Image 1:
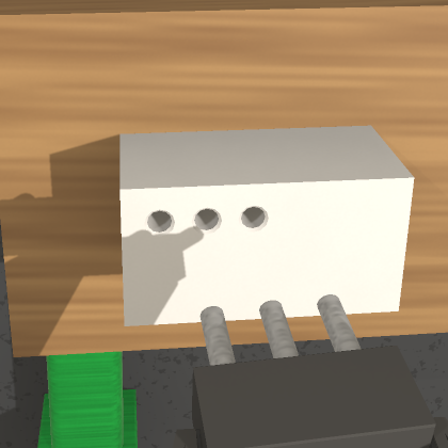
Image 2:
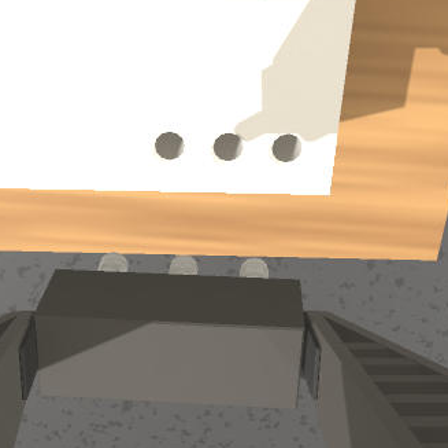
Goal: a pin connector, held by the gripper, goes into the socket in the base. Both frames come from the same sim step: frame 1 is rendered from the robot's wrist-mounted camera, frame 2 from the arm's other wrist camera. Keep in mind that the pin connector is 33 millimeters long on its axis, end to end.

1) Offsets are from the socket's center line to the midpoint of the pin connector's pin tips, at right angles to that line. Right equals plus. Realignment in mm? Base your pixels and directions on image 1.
-8.9 mm

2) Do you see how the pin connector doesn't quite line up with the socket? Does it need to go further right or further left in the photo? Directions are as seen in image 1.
It needs to go further left.

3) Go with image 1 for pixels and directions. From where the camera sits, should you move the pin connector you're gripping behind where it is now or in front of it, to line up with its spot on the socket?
Behind

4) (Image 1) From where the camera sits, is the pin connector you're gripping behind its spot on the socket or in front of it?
In front

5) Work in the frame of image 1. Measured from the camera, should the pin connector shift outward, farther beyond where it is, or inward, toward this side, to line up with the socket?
Outward

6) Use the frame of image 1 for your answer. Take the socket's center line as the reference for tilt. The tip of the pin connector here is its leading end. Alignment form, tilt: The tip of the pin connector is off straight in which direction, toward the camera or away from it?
The tip is off straight by 10° toward the camera.

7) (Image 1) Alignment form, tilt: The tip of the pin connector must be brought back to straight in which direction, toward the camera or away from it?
The tip must be brought back 10° away from the camera.
